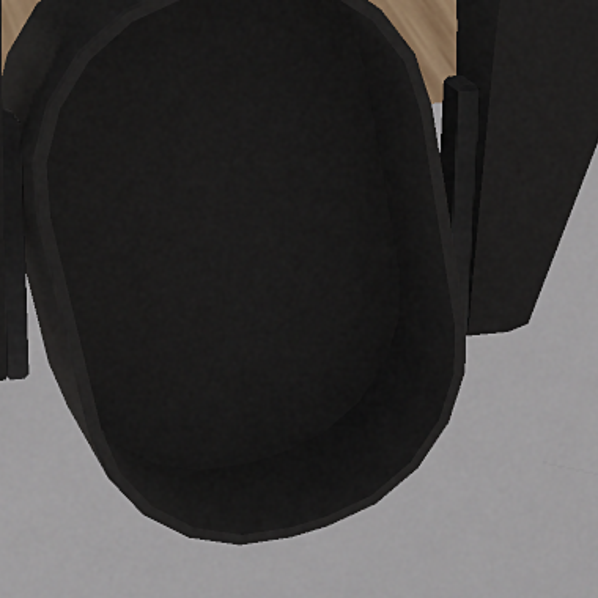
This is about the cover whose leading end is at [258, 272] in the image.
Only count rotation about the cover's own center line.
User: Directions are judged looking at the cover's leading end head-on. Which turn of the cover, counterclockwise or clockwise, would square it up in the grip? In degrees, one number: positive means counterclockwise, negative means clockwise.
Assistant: -12
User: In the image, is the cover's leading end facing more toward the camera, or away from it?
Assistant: toward
